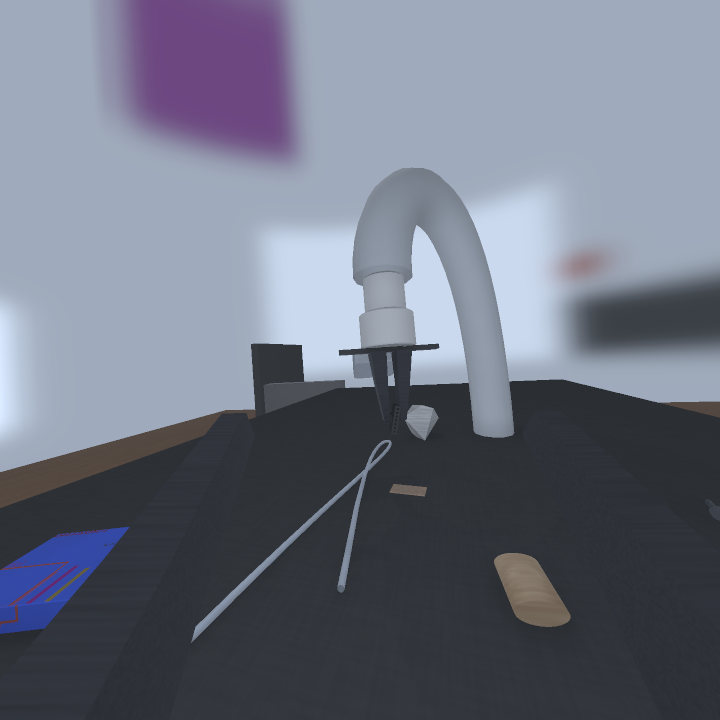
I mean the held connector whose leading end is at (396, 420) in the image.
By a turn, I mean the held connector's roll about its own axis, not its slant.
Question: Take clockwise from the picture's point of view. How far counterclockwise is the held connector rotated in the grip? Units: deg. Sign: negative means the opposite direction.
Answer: -14
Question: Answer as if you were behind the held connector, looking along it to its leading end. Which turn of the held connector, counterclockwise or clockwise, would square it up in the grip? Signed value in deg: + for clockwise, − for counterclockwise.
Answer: 14
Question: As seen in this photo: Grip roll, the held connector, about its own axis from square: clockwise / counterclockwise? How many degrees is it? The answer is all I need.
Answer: 14° clockwise
